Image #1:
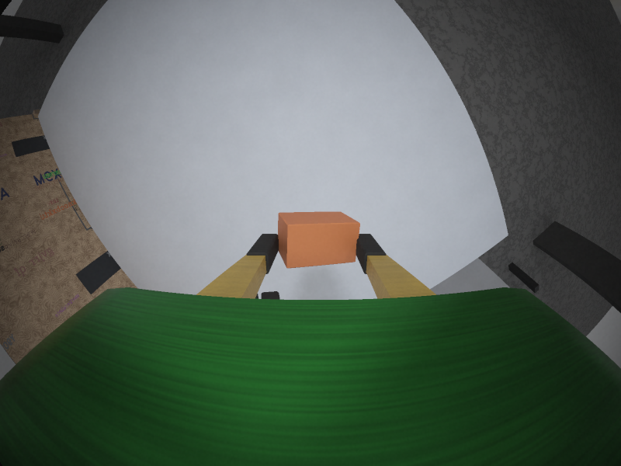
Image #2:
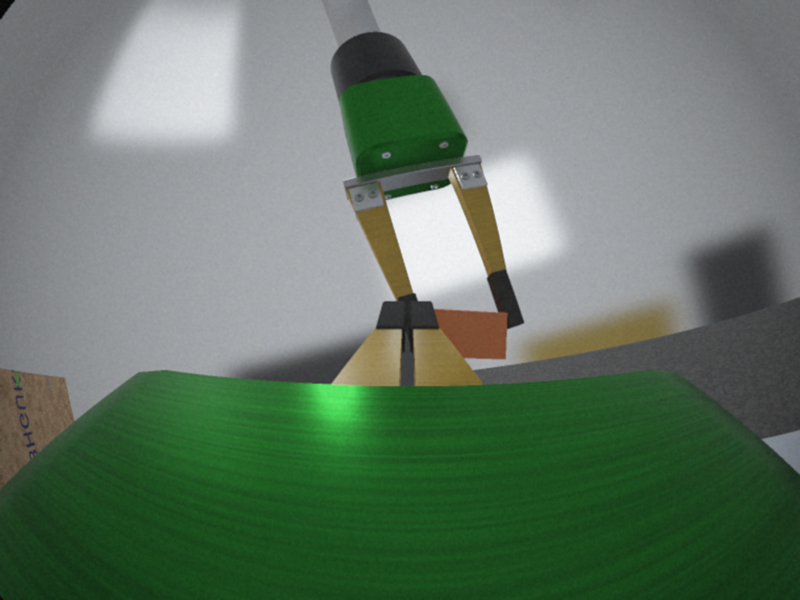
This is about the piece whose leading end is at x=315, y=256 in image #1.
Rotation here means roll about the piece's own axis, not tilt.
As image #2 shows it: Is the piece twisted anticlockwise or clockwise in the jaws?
clockwise

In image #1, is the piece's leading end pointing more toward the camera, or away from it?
away

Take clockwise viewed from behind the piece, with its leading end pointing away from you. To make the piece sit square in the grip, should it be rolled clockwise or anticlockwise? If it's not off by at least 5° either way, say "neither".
clockwise

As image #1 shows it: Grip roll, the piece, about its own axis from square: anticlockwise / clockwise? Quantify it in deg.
anticlockwise, 19.1°

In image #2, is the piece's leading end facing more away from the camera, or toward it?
toward

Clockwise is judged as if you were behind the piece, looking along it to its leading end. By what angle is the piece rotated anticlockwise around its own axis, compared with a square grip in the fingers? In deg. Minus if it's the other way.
+19.1
